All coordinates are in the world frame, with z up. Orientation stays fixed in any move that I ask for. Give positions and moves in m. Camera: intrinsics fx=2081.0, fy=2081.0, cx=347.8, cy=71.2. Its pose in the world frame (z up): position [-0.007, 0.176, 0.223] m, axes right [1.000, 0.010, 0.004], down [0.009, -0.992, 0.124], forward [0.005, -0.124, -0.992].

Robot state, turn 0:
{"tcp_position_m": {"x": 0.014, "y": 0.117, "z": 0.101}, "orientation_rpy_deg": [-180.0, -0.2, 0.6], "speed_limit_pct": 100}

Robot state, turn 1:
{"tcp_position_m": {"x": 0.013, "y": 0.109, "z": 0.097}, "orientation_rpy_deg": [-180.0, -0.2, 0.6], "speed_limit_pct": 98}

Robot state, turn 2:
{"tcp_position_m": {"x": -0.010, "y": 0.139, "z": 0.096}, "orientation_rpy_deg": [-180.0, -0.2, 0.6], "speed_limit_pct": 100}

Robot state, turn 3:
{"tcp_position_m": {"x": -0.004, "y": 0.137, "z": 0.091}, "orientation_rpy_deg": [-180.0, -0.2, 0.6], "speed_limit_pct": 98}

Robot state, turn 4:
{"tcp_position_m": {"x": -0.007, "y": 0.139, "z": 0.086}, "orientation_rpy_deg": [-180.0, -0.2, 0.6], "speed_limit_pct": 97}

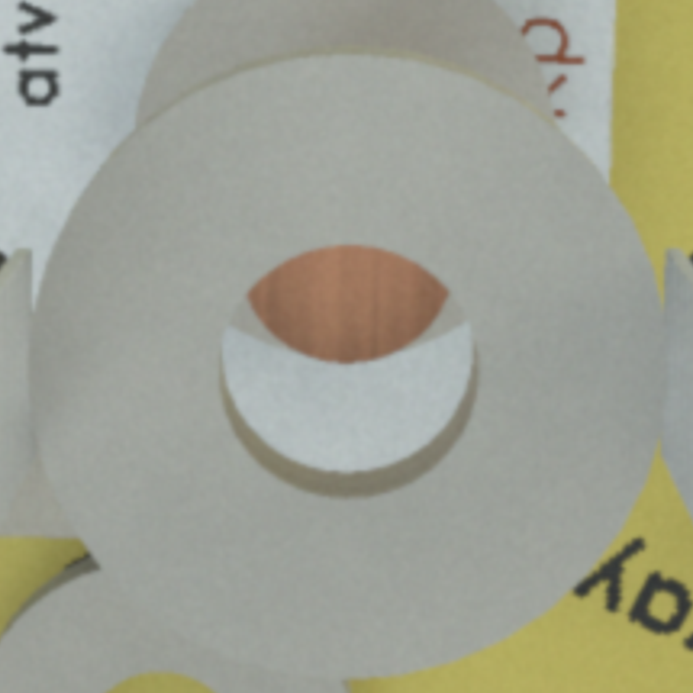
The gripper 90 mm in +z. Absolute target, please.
{"x": -0.007, "y": 0.139, "z": 0.176}
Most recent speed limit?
97%
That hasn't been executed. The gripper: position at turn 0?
{"x": 0.014, "y": 0.117, "z": 0.101}
